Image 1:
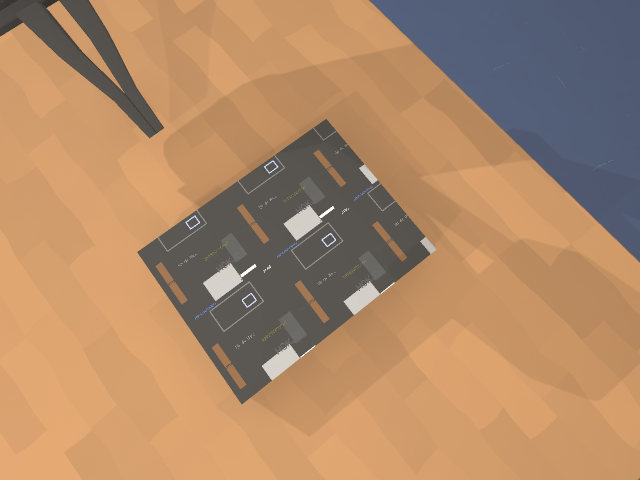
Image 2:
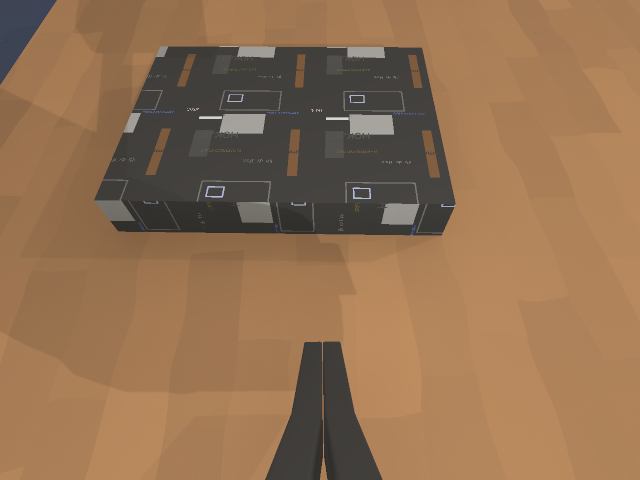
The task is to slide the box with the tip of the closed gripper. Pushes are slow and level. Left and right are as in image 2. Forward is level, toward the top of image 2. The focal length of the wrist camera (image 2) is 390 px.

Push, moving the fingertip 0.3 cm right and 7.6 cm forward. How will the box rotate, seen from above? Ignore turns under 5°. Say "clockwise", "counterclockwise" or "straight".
counterclockwise

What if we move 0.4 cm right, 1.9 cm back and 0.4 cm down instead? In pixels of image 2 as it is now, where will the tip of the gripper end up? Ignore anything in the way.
(338, 436)
